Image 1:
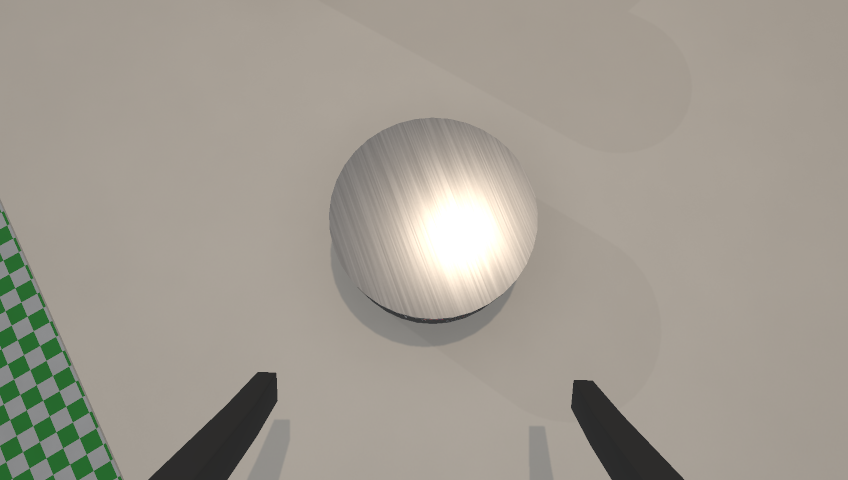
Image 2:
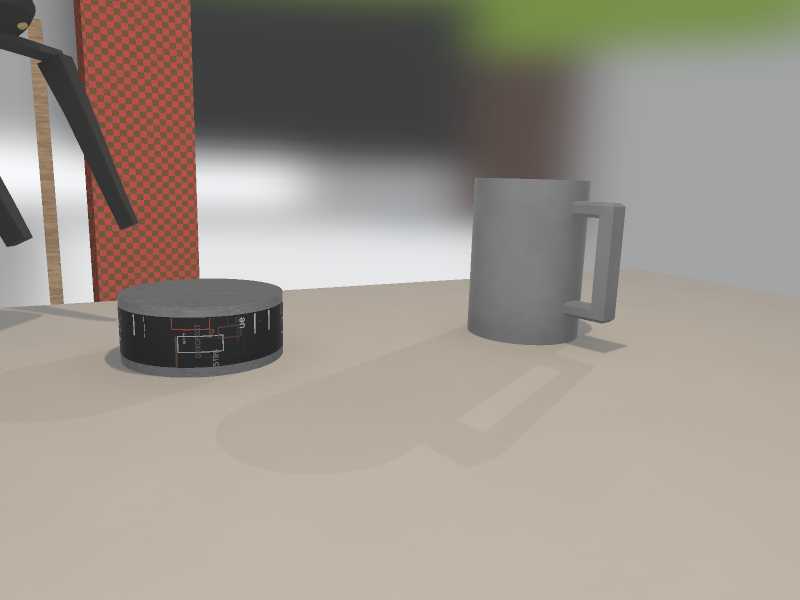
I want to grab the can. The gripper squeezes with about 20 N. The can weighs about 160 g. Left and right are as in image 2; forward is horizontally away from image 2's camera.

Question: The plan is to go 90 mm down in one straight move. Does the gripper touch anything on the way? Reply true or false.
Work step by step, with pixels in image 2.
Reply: Path of the gripper's tip: [82, 233] to [93, 389]
Height above the table: 64 mm to -26 mm
After 63 mm, a finger hits the table at [126, 327].
Answer: true
